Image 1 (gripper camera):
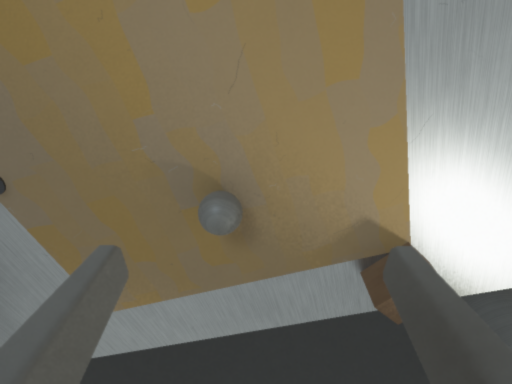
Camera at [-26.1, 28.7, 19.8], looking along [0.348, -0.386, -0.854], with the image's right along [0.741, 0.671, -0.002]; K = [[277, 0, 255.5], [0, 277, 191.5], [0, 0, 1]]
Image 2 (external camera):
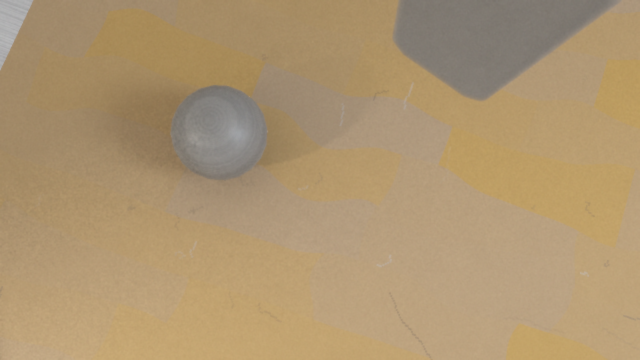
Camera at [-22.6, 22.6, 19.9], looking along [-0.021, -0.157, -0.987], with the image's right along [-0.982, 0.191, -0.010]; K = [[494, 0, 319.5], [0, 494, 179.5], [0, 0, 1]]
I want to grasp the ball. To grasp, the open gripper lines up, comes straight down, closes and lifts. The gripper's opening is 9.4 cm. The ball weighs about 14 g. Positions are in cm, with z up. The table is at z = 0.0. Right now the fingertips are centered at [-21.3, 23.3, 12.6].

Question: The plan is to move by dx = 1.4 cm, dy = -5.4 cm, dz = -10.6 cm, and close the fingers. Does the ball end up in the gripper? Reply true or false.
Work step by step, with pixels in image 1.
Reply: Open fingertips: [162, 207] and [283, 207]
Their height above the table: 2.0 cm
Way in: clear.
The fingers overlap it by 1.6 cm from their tips.
Width at the pads: 3.4 cm
Once gripped, the pads press on it about 10° from head-on.
Weight: about 14 g
Center of mass: [220, 212], 0.7 cm horizontally from the middle of where it's gripped
The pads can hold that.
Answer: true

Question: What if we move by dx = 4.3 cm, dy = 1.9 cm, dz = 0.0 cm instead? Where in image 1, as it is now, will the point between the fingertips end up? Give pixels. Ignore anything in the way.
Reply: [371, 289]

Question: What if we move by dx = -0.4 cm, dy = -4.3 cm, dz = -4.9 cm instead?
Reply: [199, 234]

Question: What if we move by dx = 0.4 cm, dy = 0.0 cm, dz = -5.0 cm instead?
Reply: [262, 194]

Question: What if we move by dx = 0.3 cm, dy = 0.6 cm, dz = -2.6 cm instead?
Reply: [271, 213]

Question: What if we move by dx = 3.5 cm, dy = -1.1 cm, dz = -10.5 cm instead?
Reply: [280, 187]

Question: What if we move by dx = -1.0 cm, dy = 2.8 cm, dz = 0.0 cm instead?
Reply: [293, 196]

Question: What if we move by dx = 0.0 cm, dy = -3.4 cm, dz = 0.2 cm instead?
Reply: [198, 309]

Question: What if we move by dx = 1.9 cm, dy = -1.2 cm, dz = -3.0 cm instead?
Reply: [269, 247]
